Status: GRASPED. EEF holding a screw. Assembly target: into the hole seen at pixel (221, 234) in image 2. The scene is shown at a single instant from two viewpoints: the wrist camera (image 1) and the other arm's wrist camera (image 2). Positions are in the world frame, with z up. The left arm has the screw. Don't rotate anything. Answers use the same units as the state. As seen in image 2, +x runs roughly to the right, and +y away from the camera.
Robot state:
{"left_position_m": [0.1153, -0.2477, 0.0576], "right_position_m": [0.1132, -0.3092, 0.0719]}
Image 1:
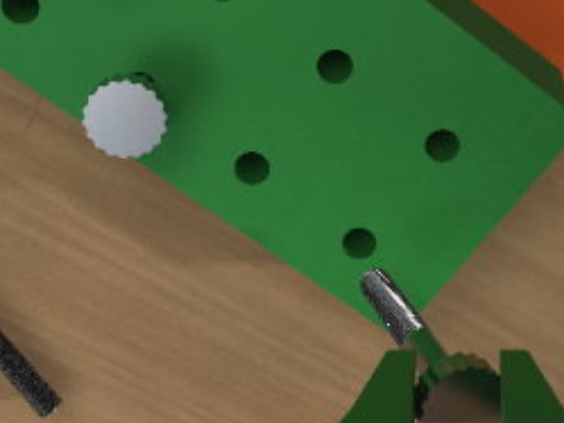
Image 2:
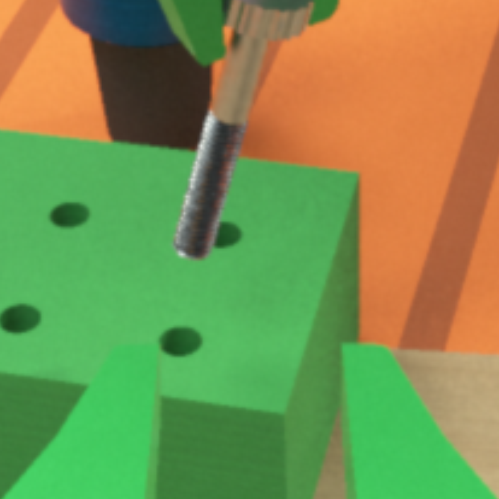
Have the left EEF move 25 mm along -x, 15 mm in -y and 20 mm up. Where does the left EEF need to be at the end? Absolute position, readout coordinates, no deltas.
[0.0903, -0.2627, 0.0776]

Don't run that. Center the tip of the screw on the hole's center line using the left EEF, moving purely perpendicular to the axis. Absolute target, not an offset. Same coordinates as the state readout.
[0.1181, -0.2320, 0.0576]
